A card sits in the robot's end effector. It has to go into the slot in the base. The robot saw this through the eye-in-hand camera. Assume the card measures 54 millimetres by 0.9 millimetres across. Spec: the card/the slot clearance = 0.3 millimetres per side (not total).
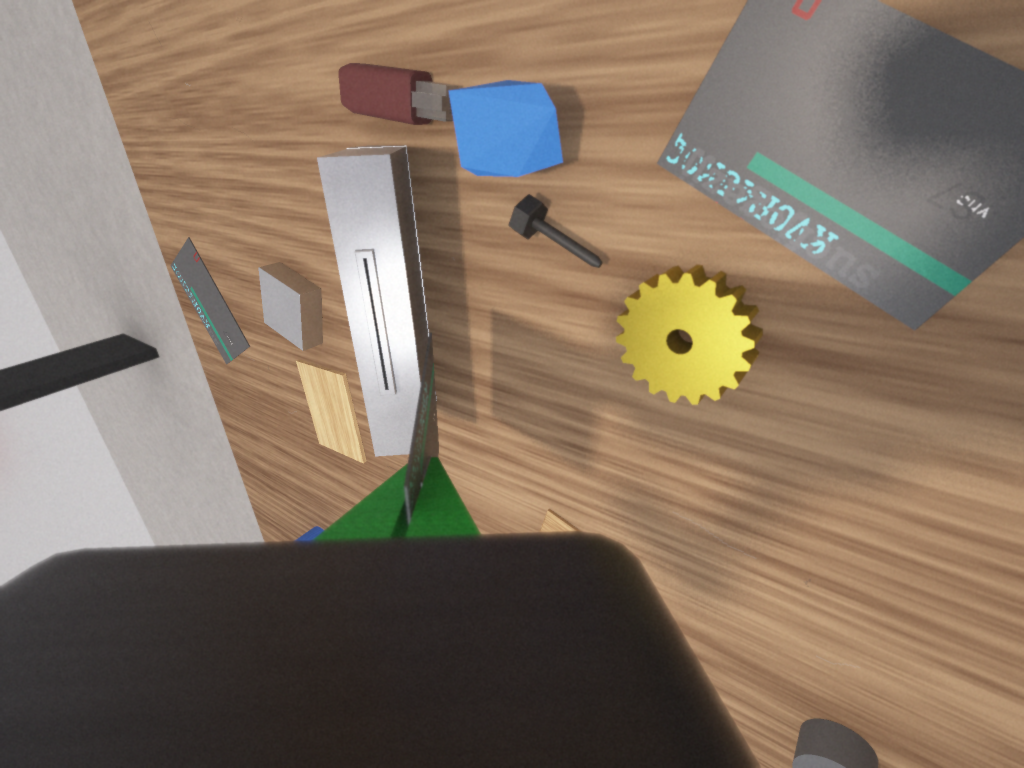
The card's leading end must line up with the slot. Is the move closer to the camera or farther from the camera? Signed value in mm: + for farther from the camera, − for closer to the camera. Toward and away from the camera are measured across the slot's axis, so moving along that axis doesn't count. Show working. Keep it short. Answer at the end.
Tip at [434, 393], slot at [376, 328]
Gap along the axis ≈ 7.6 mm
Pushed straight in, it lands at [435, 385]
Its miss has a component of 39.6 px farther from the camera
Scale that way ≈ 2.25 px/mm
Offset = 39.6 / 2.25 = 17.6 mm
So: -17.6
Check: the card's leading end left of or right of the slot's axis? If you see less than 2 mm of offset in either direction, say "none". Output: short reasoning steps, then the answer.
Tip at [434, 393], slot at [376, 328]
Gap along the axis ≈ 7.6 mm
Pushed straight in, it lands at [435, 385]
Its miss has a component of 71.9 px right
Scale that way ≈ 2.55 px/mm
Offset = 71.9 / 2.55 = 28.2 mm
So: Right
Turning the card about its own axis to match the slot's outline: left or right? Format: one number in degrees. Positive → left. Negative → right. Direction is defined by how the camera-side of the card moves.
3
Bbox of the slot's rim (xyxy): [363, 260, 388, 388]
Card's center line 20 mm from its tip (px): [431, 422]
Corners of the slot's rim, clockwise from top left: [363, 260], [367, 260], [388, 388], [384, 388]
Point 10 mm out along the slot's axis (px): [372, 338]
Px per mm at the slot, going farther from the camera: 2.4
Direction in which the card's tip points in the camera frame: [-0.07, -0.50, 0.86]
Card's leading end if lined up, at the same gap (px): [373, 335]
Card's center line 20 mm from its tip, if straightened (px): [431, 420]
